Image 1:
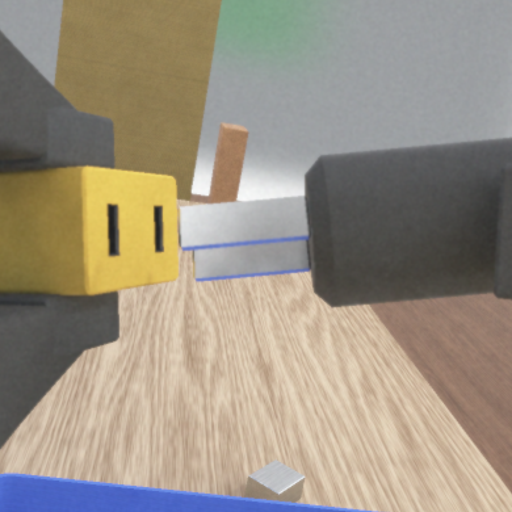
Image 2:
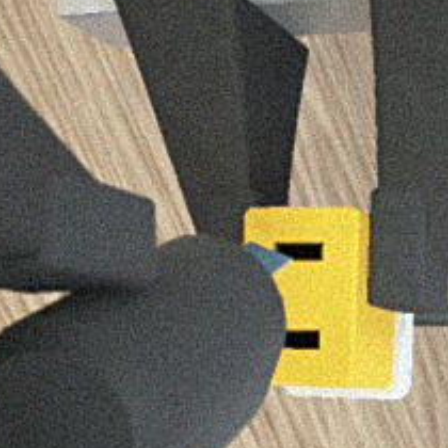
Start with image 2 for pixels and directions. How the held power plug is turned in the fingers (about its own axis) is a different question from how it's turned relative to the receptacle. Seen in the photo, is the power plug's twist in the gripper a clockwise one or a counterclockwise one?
It's a clockwise twist.
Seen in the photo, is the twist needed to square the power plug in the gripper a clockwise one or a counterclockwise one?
It's a counterclockwise twist.
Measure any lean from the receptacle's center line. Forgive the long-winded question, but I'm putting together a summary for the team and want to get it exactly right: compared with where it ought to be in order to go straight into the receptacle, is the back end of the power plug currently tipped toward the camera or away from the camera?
Toward
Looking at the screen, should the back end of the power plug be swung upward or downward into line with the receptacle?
upward
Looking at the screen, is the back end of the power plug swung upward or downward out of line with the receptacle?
downward
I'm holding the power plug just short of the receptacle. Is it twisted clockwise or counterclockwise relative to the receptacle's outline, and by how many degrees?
Clockwise, 24 degrees.
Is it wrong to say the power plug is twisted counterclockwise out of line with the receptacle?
Yes
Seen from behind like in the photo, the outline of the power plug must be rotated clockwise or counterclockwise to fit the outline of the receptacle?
counterclockwise
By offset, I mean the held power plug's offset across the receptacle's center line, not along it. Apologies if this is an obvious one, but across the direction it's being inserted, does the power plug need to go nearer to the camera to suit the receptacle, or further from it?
nearer
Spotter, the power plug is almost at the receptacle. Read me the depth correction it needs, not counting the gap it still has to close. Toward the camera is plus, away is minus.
+2.5 mm
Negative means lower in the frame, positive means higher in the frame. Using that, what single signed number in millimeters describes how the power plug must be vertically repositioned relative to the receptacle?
+1.4 mm
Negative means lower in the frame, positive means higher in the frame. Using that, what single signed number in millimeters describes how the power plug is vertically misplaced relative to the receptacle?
-1.4 mm
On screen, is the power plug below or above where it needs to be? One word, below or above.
below
